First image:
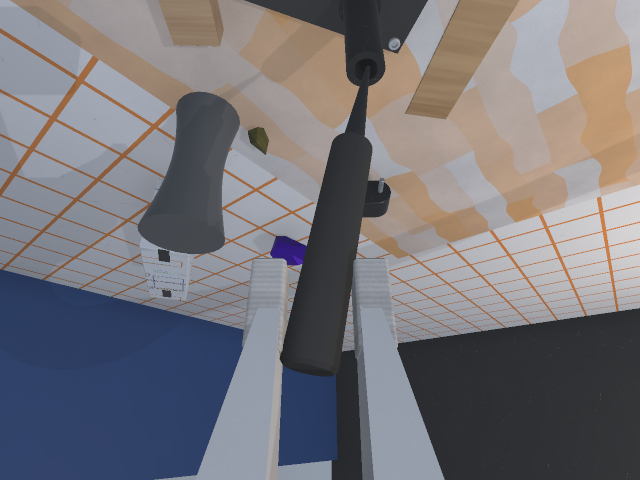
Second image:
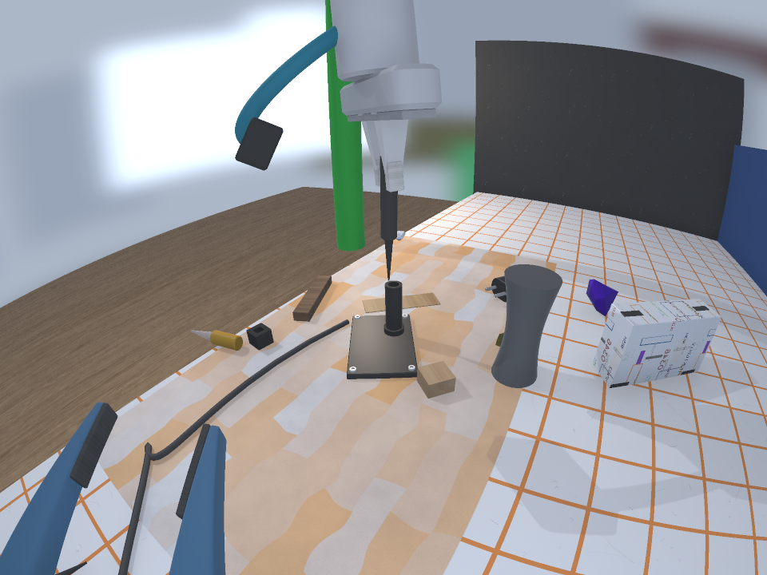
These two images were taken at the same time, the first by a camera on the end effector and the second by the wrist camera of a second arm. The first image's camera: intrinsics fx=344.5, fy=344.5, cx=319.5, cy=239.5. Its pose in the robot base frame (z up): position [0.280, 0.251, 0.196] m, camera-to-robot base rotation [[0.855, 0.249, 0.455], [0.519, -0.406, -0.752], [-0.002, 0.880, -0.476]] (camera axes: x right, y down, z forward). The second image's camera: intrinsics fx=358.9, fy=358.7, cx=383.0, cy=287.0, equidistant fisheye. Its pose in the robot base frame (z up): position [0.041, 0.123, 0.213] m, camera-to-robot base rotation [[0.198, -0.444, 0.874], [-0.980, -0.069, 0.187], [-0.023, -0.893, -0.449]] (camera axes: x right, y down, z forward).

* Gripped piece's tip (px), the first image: [367, 67]
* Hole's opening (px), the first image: [365, 70]
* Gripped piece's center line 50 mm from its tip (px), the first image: [350, 153]
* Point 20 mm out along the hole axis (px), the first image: [368, 101]
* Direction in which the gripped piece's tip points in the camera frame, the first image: [0.19, -0.84, 0.51]
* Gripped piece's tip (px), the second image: [388, 280]
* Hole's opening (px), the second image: [393, 284]
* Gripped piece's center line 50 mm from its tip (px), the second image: [388, 234]
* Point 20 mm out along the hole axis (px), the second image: [393, 265]
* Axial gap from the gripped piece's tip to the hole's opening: 5.2 mm
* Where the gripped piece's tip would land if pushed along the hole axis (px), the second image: [388, 285]
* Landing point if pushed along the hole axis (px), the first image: [367, 59]

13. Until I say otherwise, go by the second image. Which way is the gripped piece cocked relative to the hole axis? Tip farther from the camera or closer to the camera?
Farther

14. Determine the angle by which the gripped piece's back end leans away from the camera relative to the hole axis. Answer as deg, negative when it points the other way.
-11

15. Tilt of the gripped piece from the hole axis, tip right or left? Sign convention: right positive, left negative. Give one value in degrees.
-1

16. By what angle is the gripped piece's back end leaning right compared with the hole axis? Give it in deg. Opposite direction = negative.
+1

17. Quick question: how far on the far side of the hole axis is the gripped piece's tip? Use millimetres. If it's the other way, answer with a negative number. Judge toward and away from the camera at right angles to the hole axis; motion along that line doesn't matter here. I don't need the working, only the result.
-1.7

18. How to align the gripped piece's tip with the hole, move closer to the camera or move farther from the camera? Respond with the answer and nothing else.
Farther

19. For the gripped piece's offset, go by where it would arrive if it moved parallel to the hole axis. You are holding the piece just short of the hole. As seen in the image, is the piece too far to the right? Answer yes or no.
No

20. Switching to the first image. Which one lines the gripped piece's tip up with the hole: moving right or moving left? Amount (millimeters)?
Left, 1.0 mm
